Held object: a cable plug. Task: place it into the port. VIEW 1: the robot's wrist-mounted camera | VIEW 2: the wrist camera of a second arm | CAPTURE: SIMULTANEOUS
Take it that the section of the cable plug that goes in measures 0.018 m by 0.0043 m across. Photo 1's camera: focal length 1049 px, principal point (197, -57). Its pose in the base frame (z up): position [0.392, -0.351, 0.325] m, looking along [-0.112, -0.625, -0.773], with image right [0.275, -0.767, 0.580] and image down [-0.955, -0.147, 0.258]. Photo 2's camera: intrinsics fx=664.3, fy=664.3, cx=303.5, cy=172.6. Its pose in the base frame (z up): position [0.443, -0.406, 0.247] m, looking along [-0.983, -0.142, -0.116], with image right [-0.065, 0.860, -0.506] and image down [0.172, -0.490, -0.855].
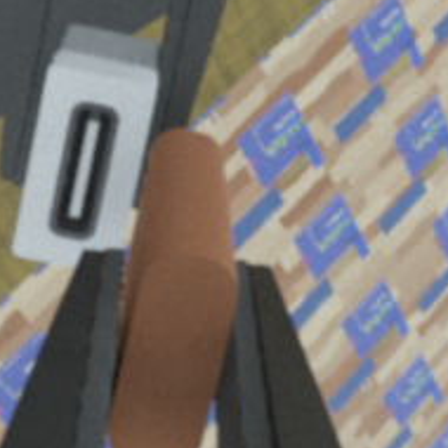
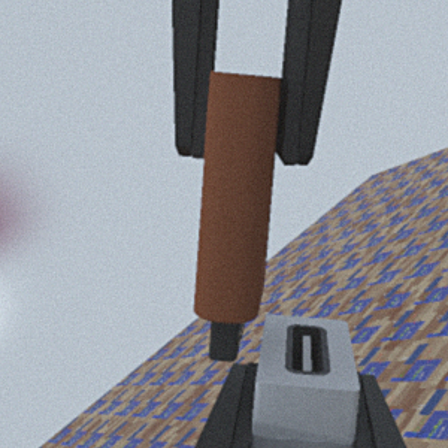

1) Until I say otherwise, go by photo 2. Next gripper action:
Move the cable plug 13.1 mm to the right. Then push it straight in.

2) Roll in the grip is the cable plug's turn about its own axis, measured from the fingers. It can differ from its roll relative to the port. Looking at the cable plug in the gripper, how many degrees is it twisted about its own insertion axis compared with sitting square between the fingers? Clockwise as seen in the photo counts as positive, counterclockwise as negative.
7°

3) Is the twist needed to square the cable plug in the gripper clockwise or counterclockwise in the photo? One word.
counterclockwise
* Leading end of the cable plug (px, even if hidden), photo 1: (174, 192)
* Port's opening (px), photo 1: (83, 171)
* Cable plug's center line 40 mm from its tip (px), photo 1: (171, 346)
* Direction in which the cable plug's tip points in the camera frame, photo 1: [-0.02, -0.17, 0.99]
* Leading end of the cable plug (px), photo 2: (228, 339)
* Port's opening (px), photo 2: (307, 347)
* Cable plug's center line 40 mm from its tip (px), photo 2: (247, 97)
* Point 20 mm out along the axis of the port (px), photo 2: (318, 230)
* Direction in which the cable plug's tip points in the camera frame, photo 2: [-0.09, 0.99, 0.13]
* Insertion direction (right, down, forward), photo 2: [-0.09, 0.99, 0.13]
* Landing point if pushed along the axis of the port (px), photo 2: (228, 340)
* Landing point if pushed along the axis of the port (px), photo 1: (174, 191)
